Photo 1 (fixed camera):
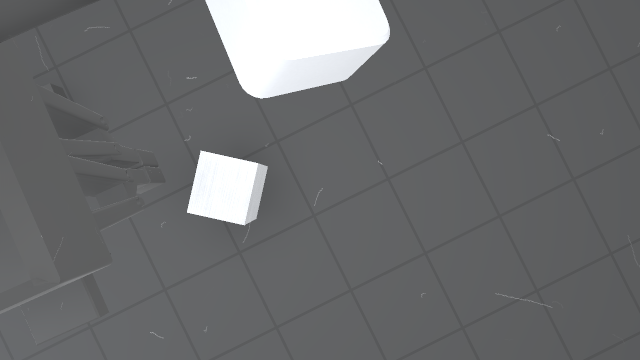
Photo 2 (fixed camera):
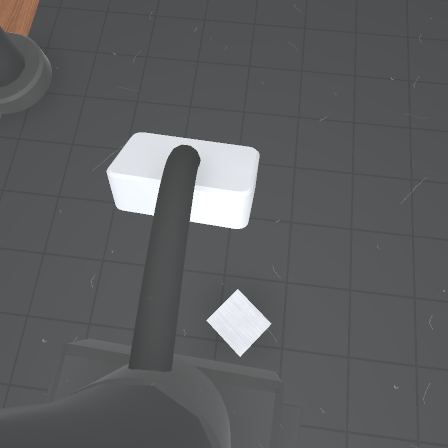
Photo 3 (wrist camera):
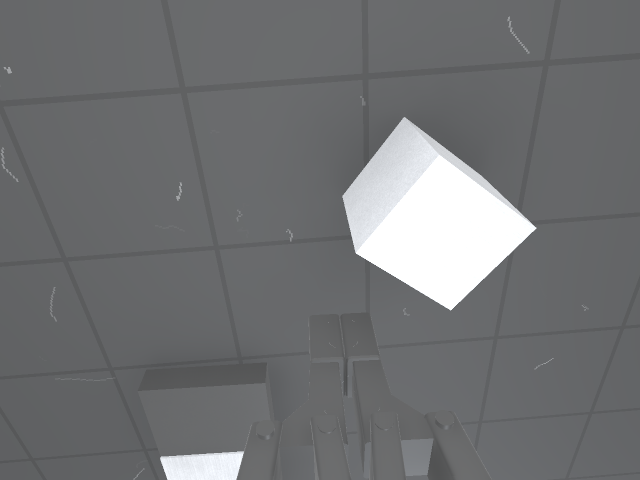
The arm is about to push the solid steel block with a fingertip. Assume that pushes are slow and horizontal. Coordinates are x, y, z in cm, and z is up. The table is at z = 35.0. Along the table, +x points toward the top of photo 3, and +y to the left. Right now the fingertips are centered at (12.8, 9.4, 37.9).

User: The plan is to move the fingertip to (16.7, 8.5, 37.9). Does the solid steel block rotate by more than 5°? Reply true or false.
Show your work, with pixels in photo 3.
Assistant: The push goes from (339, 333) to (373, 232).
In photo 3, it goes mostly up.
The center of mass is at (426, 209). Projected to the push's height, it's at (434, 223).
The push's line passes left of the center of mass.
Pushing up, left of the center of mass, turns it clockwise.
Answer: true
